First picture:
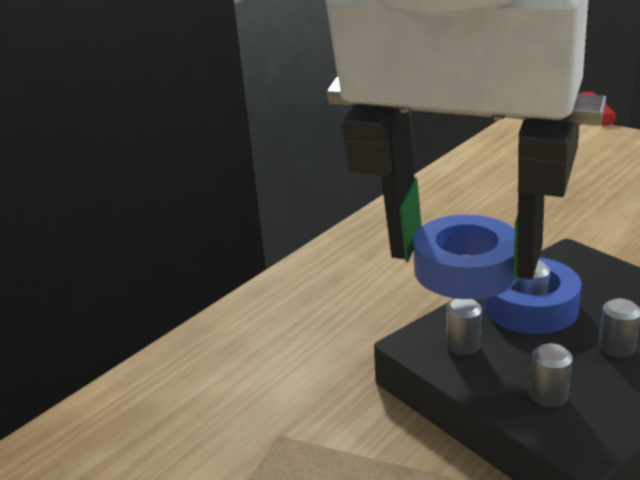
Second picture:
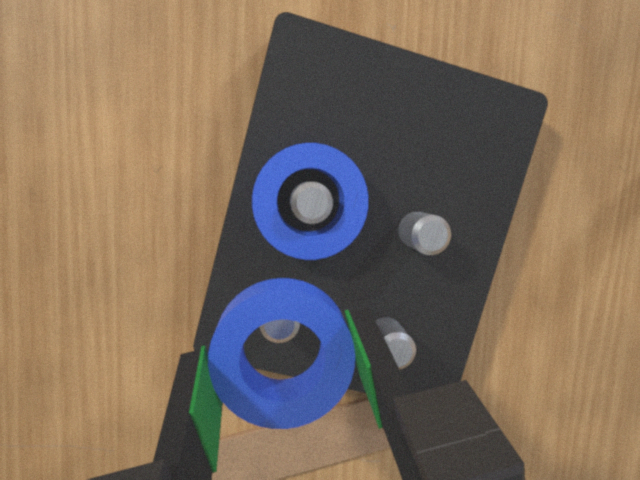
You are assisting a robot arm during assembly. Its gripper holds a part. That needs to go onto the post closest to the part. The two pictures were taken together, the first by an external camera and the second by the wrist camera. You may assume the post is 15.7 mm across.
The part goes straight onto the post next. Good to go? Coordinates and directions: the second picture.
Yes. It's lined up and straight, so guide it straight on.
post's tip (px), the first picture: (463, 304)
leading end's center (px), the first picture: (466, 270)
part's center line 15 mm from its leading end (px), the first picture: (466, 241)
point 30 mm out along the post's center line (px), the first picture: (465, 246)
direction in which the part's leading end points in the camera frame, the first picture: [0.07, 0.87, 0.49]
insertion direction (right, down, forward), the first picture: [0.07, 0.87, 0.48]
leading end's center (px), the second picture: (282, 342)
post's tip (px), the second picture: (279, 324)
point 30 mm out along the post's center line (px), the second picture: (279, 353)
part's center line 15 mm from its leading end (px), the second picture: (282, 359)
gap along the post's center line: 18.4 mm
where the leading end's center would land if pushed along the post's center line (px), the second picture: (282, 326)
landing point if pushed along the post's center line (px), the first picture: (465, 305)
